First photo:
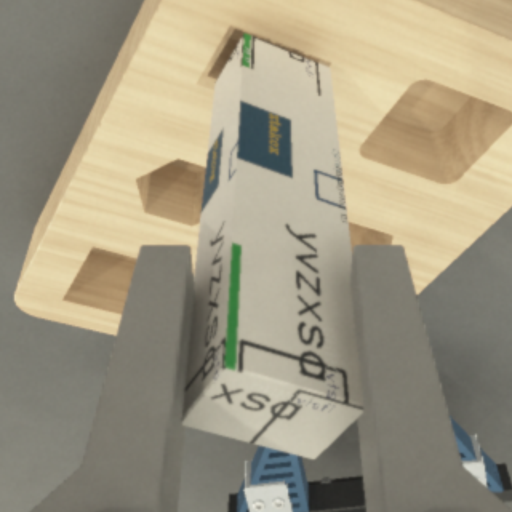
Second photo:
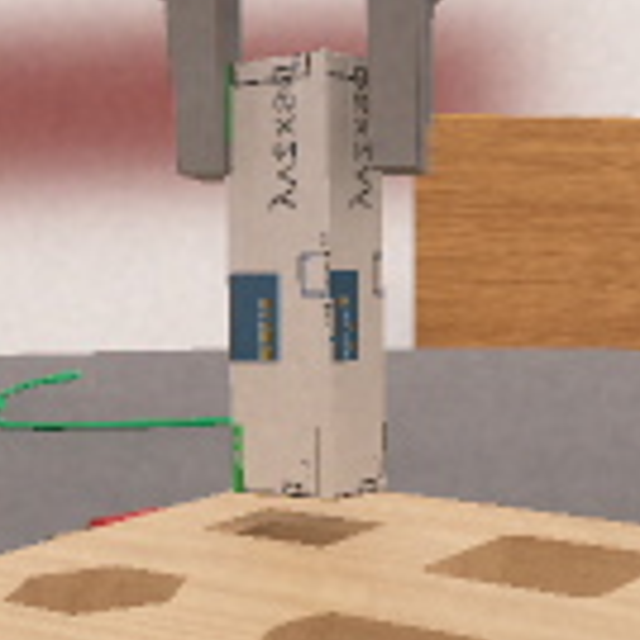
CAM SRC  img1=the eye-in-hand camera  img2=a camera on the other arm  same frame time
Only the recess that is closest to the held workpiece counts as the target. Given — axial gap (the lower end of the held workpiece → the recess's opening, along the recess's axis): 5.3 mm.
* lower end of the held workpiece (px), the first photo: (272, 74)
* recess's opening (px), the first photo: (263, 73)
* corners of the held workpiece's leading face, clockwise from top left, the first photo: (244, 31), (330, 67), (298, 113), (215, 81)
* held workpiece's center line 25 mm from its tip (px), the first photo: (272, 152)
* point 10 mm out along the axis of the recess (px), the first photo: (263, 103)
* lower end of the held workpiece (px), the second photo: (309, 491)
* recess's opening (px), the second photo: (293, 526)
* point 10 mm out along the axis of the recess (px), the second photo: (292, 469)
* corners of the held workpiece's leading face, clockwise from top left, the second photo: (233, 492), (287, 483), (386, 490), (334, 500)
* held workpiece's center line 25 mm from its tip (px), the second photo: (306, 349)
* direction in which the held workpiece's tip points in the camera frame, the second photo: [0.02, 0.97, 0.23]
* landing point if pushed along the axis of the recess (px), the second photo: (310, 520)
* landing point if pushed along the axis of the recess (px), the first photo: (272, 59)
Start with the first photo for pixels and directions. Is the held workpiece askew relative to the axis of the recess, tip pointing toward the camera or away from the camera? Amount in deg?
4 deg away
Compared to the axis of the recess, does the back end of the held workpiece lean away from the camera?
no
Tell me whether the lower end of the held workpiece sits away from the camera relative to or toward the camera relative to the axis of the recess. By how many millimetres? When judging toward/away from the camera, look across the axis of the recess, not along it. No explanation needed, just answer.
4.5 mm toward
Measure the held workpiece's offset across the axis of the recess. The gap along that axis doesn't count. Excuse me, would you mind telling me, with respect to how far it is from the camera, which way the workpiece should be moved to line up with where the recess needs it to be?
Farther from the camera
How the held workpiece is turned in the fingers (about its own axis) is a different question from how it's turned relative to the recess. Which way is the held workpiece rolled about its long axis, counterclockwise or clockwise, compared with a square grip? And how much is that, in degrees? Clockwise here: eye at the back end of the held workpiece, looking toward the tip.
27 deg clockwise
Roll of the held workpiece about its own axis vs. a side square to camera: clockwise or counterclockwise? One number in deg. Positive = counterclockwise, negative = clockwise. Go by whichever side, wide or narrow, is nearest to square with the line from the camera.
-27
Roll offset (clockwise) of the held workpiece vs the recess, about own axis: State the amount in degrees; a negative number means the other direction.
0
